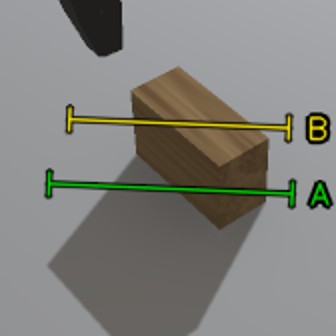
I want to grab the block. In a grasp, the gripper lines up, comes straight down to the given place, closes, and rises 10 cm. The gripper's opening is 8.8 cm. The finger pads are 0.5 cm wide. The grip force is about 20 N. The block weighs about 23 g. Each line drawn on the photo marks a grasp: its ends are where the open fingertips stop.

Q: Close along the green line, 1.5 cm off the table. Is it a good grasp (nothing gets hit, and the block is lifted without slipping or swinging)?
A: No.
